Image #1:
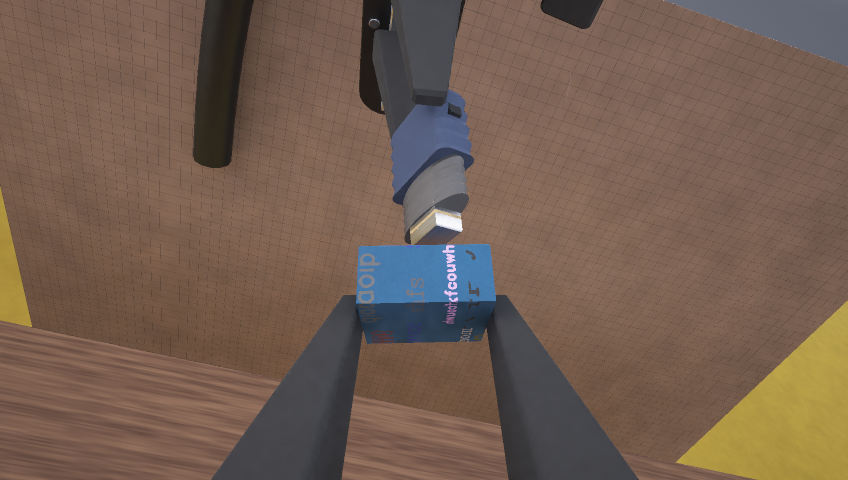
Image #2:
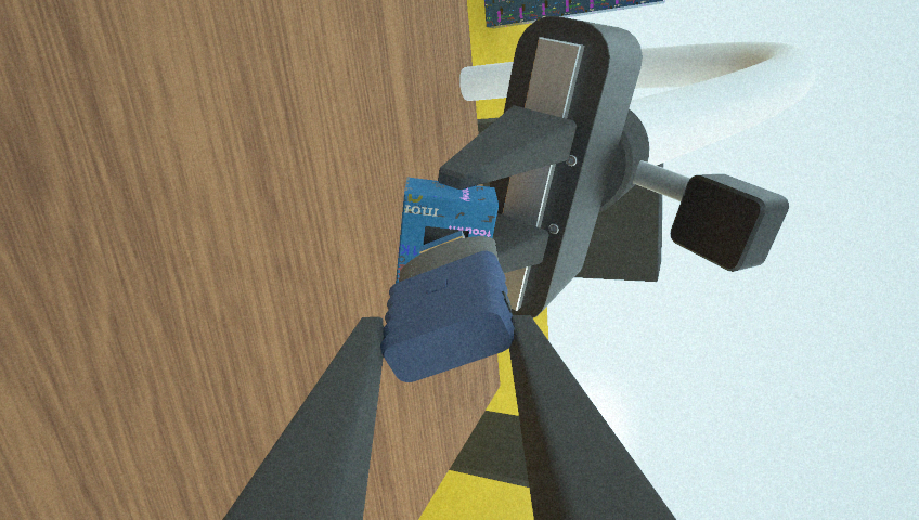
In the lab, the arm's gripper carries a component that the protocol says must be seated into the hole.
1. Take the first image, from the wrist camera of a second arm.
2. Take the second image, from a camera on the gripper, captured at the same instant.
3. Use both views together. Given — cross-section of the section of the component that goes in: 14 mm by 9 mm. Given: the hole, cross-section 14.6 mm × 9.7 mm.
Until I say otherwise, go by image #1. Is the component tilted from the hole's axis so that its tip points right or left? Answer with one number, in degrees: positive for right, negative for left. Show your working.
Tip at (436, 239)
30 mm back along its center line: (429, 159)
If it were straight, that would be at (432, 159)
The difference has a component of 3.2 px left
At about 3.07 px/mm, that's 3.2 / 3.07 = 1.0 mm
Its tail end leans asin(1.0 / 30) = 2° that way, so its tip points right
So: 2
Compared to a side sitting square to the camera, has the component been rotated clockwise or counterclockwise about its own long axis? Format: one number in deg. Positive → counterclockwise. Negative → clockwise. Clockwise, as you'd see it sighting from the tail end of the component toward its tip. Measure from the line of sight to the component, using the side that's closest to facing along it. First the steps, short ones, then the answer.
Across its tip, its midline runs from (423, 236) to (448, 242)
Square to the camera, that would run from (421, 240) to (450, 237)
So it's rolled about 36° counterclockwise
So: 36
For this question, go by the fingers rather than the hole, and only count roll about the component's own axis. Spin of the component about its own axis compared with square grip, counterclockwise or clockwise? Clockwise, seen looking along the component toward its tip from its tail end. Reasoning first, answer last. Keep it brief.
Across its tip, its midline runs from (423, 236) to (448, 242)
Square in the fingers, that would run from (421, 238) to (450, 239)
So it's rolled about 23° counterclockwise
So: Counterclockwise
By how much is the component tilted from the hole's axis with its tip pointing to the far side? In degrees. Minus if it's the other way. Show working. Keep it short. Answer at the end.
Tip at (436, 239)
30 mm back along its center line: (429, 159)
If it were straight, that would be at (432, 159)
The difference has a component of 0.2 px to the near side
At about 1.97 px/mm, that's 0.2 / 1.97 = 0.1 mm
Its tail end leans asin(0.1 / 30) = 0° that way
So: 0
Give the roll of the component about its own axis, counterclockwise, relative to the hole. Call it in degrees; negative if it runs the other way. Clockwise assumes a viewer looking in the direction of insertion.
31
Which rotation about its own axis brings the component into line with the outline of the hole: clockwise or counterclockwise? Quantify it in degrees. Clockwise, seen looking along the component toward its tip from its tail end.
Clockwise, 31 degrees
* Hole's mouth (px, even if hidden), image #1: (429, 270)
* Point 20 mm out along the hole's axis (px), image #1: (427, 211)
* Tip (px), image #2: (446, 249)
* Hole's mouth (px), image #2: (445, 241)
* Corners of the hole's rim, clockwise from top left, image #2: (425, 226), (469, 231), (465, 256), (422, 252)
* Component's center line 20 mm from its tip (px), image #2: (447, 284)
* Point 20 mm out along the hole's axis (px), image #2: (445, 271)
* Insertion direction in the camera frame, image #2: [-0.03, -0.47, 0.88]
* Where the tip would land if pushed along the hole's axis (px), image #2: (446, 235)
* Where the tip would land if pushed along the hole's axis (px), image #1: (437, 270)
